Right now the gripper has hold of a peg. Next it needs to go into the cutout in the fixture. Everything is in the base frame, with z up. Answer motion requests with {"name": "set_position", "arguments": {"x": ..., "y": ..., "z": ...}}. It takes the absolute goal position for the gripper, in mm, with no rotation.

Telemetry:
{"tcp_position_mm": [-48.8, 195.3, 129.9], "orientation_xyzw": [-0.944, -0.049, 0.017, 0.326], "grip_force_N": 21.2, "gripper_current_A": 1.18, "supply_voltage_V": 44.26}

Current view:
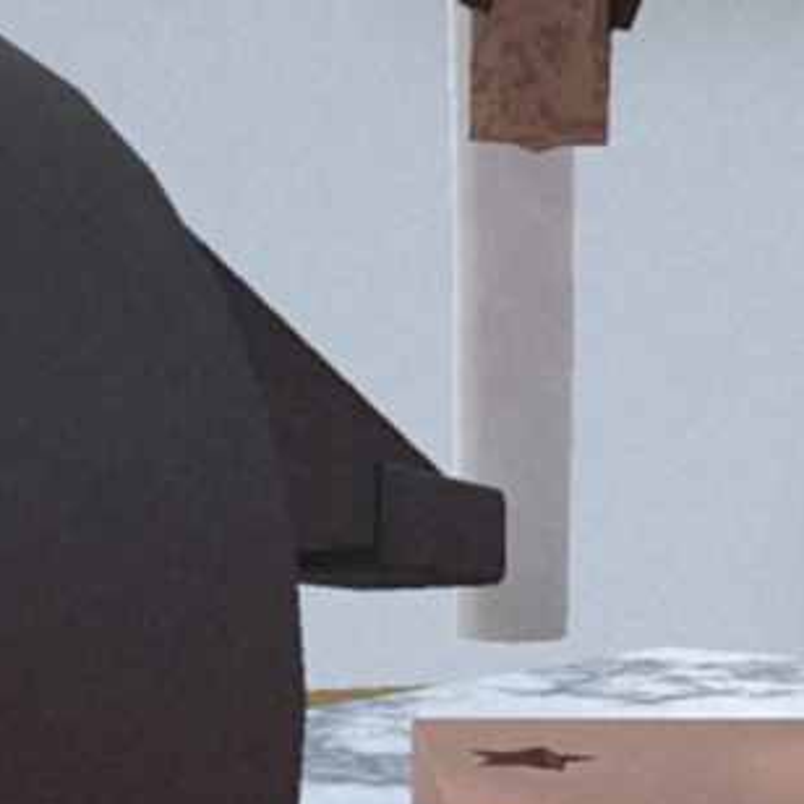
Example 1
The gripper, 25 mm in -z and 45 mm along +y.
{"name": "set_position", "arguments": {"x": -48.8, "y": 240.3, "z": 104.9}}
